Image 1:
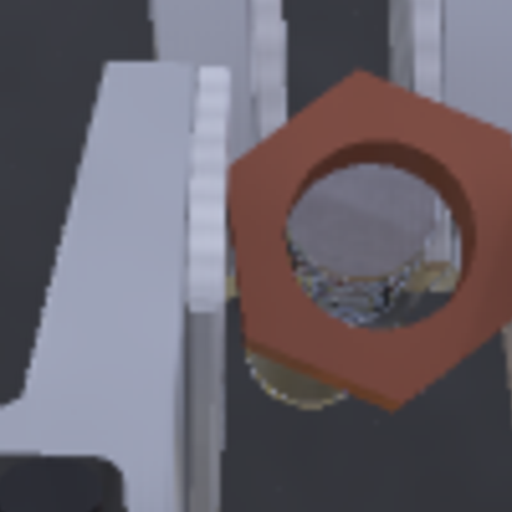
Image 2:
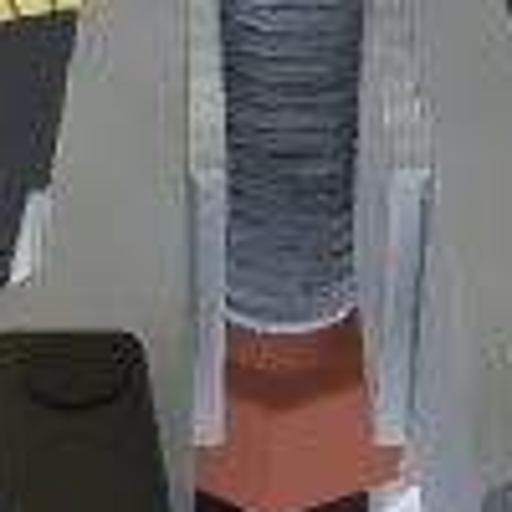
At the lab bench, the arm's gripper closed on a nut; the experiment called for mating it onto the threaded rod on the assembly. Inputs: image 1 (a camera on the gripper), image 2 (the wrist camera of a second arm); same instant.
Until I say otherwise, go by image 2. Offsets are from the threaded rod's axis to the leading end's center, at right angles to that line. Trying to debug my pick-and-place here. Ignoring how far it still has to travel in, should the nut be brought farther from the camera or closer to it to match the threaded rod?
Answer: Closer
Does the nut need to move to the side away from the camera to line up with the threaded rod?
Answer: No
